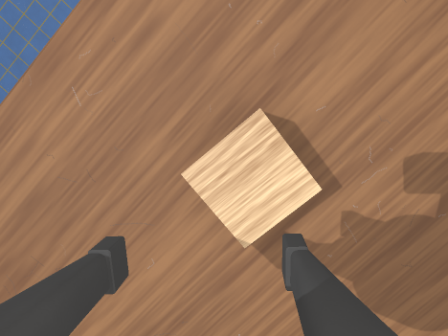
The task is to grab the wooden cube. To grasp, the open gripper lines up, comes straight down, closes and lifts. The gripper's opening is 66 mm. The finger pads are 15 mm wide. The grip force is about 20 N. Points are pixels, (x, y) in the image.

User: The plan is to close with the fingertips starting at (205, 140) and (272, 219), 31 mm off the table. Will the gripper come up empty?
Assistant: No.
